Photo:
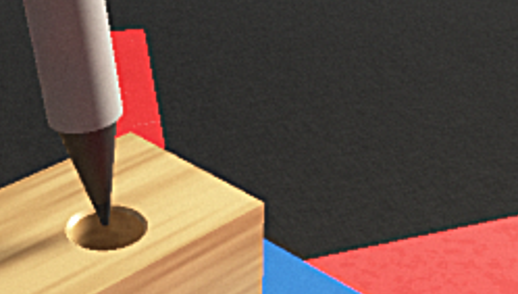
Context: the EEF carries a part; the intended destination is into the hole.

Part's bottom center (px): [105, 224]
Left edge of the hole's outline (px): [70, 229]
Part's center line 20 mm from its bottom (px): [90, 141]
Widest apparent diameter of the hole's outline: 74 px
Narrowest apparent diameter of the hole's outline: 41 px
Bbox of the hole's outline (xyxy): [70, 207, 143, 248]
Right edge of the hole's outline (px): [143, 224]
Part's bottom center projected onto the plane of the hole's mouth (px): [105, 230]
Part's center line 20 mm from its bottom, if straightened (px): [100, 142]

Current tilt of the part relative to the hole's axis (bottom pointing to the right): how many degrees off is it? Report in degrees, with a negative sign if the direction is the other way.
6

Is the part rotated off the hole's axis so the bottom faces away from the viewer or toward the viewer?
Toward

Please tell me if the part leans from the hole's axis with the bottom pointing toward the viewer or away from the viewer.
Toward
